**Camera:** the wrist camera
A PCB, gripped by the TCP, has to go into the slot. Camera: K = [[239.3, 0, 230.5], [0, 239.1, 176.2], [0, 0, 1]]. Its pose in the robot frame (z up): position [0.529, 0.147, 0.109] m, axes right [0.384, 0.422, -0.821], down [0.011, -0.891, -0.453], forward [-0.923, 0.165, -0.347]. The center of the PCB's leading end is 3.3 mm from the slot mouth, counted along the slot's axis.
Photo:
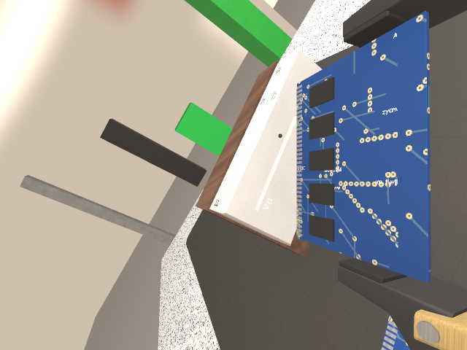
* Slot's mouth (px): (285, 140)
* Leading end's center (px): (297, 160)
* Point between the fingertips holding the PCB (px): (361, 153)
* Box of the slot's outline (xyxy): [255, 78, 313, 208]
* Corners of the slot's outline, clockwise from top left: (310, 78), (313, 80), (258, 208), (255, 207)
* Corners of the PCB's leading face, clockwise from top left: (296, 87), (299, 87), (298, 234), (296, 234)
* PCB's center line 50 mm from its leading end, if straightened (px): (409, 147)
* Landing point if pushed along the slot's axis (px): (293, 161)
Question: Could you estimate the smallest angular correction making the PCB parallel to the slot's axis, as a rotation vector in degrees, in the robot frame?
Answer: [0, 0, 0]
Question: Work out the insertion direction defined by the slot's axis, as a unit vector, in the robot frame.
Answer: [-1.00, -0.03, 0.00]
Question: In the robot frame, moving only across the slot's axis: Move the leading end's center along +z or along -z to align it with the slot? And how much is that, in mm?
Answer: +z, 8.5 mm
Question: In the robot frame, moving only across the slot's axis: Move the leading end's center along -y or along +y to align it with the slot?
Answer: +y
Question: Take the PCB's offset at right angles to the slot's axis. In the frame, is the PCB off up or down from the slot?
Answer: down
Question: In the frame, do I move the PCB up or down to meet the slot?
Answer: up
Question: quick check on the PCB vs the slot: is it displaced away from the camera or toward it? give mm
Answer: away from the camera, 2.4 mm
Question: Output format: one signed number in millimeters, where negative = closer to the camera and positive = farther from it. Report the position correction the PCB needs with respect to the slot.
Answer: -2.4
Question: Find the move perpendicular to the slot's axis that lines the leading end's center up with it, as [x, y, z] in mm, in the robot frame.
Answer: [-0.2, 7.1, 8.5]
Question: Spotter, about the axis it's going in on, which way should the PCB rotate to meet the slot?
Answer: Clockwise
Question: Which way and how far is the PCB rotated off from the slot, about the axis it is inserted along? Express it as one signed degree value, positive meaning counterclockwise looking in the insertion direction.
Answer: +26.2°
